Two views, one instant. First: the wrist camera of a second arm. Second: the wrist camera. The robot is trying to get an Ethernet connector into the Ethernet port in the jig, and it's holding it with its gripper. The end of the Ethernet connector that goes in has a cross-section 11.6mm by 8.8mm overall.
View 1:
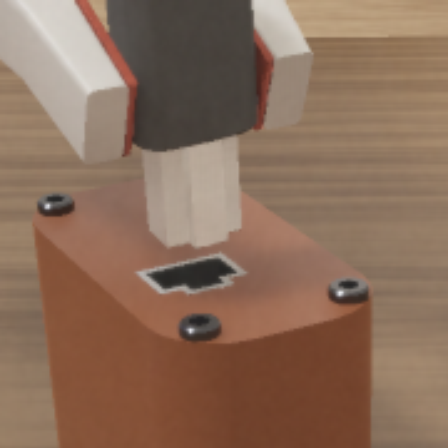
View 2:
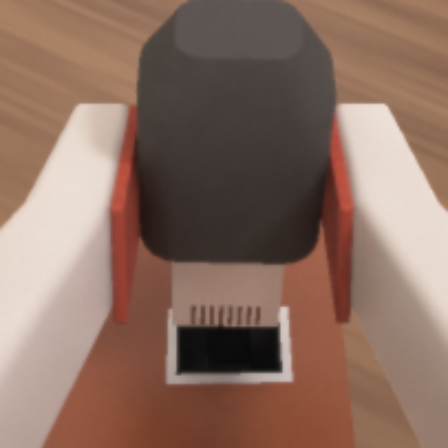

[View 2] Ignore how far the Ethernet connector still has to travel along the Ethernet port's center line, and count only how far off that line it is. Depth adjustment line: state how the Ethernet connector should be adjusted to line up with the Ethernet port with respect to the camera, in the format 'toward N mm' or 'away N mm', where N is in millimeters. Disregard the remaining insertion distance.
toward 1 mm

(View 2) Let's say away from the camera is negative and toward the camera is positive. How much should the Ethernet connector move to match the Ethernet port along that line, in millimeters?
+1 mm

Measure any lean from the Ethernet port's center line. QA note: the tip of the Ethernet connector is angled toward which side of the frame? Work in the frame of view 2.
Left

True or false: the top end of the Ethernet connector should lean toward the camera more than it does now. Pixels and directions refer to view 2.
True
